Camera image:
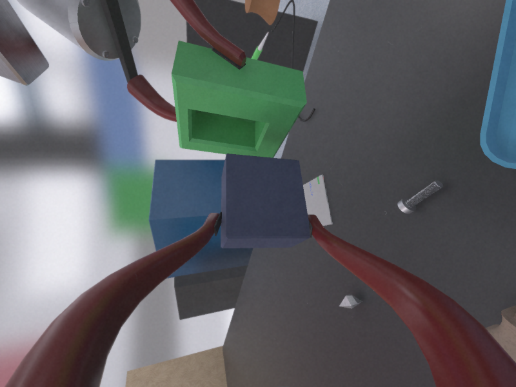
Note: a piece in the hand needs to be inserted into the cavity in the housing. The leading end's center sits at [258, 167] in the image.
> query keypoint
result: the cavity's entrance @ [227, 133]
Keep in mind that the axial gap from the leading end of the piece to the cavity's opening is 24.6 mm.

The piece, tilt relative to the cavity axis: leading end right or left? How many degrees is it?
left, 2.8°
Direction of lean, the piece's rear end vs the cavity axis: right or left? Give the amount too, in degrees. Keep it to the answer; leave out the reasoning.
right, 2.8°
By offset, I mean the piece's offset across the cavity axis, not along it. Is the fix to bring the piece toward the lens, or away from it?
Toward the lens, 2.9 mm.
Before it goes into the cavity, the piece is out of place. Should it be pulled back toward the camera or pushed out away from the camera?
Pulled back
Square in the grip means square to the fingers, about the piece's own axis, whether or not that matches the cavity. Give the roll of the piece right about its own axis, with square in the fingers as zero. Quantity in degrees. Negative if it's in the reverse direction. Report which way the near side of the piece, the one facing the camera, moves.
13.5
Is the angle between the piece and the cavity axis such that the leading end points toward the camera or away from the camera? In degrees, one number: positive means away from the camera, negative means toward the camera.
1.2
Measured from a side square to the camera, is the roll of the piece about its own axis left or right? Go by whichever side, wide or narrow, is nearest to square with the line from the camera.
right
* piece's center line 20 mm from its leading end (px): [260, 195]
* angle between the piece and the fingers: 48.6°
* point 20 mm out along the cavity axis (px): [225, 158]
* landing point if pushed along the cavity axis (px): [258, 137]
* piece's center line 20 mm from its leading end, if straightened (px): [258, 195]
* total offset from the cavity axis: 0.0218 m
